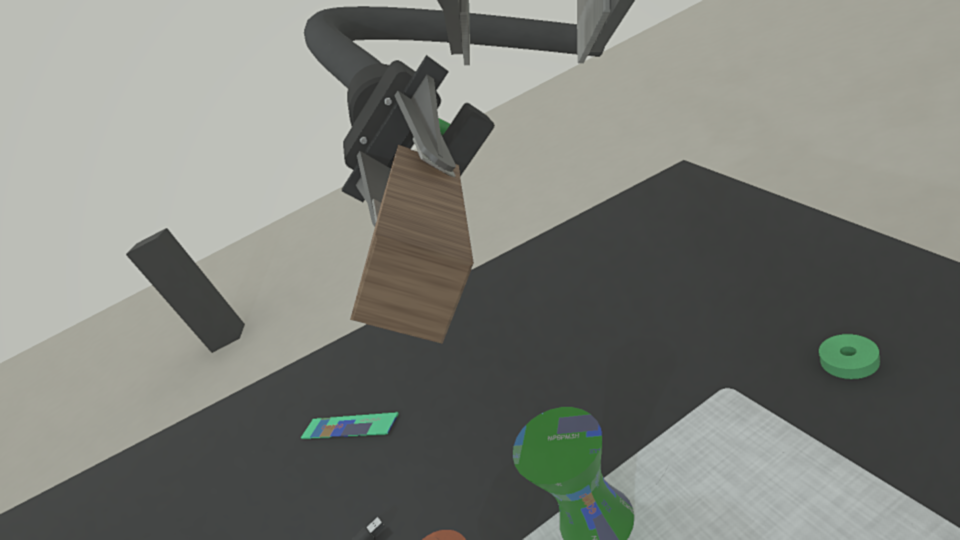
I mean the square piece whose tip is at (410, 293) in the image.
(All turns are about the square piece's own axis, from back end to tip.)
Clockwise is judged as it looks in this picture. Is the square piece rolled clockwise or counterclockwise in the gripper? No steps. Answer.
counterclockwise
